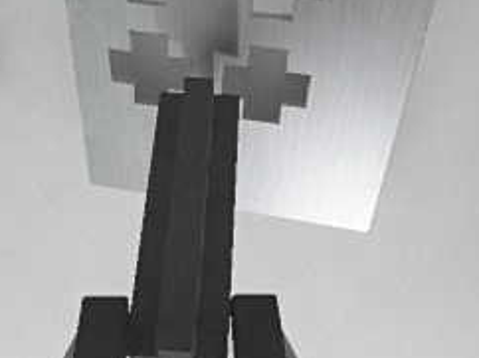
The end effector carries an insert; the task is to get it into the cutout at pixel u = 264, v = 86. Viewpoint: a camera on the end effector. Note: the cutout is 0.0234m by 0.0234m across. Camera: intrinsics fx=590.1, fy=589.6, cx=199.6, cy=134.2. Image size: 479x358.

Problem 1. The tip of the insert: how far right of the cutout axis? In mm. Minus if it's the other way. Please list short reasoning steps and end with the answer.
Tip at x=200, y=100, cutout at x=264, y=86
Gap along the axis ≈ 10.5 mm
Pushed straight in, it lands at x=208, y=79
Its miss has a component of 54.8 px left
Scale that way ≈ 3.67 px/mm
Offset = 54.8 / 3.67 = 14.9 mm
Final answer: -14.9
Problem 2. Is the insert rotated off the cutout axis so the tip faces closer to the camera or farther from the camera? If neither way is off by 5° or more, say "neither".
closer
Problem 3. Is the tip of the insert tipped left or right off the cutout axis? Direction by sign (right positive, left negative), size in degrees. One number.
-12
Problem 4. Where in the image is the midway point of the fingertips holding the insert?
x=180, y=304
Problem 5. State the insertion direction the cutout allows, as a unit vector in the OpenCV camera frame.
[0.22, -0.60, 0.77]
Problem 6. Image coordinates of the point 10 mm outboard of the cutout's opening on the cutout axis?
x=258, y=107
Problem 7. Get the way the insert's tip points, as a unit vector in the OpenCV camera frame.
[0.07, -0.84, 0.53]
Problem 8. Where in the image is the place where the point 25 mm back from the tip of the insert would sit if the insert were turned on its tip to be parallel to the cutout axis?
x=176, y=161
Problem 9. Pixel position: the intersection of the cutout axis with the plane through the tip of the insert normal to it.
x=258, y=108
